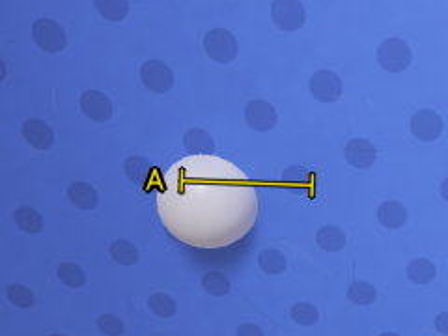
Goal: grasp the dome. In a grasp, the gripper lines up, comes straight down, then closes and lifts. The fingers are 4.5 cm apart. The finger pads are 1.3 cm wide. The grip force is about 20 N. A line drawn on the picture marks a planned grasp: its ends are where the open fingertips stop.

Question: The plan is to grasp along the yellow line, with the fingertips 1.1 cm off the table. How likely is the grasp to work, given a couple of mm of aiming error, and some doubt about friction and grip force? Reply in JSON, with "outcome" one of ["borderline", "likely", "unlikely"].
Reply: {"outcome": "unlikely"}
